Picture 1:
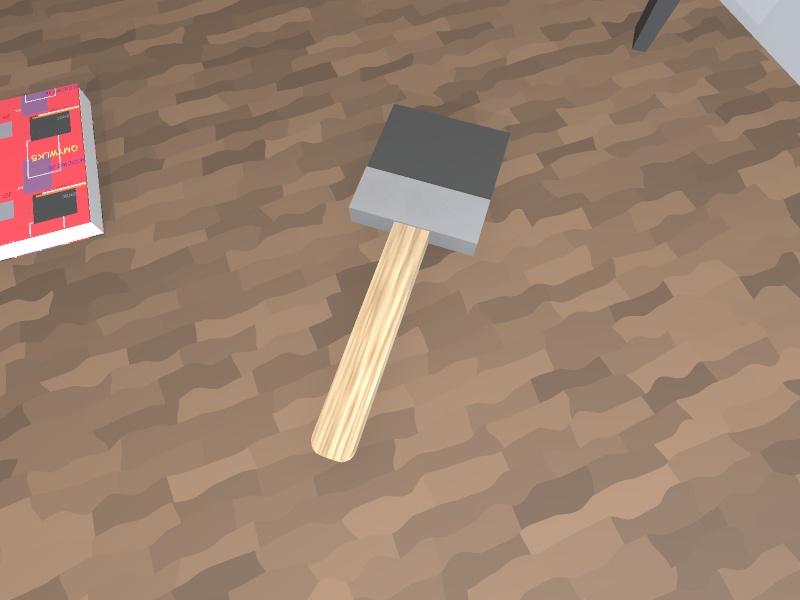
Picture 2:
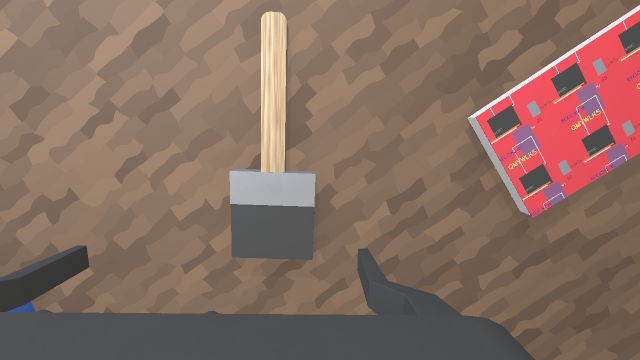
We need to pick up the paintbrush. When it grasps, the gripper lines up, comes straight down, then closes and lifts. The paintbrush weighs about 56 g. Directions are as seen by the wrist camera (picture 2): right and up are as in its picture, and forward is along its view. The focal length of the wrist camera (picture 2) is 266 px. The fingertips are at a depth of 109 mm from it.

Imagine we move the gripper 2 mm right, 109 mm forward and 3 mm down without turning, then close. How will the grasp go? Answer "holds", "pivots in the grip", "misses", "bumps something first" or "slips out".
holds

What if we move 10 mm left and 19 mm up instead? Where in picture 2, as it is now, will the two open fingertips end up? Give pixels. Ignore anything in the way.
(64, 209) and (334, 212)

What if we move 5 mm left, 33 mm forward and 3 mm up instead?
(133, 232) and (339, 234)
